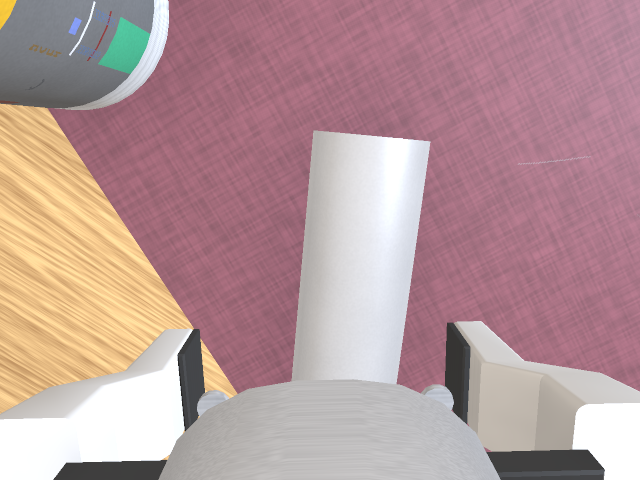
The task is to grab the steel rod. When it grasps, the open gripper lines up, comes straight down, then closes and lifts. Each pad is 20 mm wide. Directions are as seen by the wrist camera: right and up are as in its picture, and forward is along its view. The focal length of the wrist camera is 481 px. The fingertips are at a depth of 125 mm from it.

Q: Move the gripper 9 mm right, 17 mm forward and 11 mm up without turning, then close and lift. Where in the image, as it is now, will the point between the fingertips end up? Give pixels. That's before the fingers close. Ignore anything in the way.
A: (355, 310)

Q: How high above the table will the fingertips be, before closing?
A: 36 mm

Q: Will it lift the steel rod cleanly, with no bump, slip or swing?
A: No

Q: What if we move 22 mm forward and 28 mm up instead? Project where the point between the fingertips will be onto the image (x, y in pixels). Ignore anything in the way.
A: (323, 250)

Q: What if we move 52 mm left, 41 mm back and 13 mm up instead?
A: (27, 346)

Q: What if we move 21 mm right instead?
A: (404, 361)

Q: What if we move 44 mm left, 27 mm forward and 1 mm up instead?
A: (184, 336)
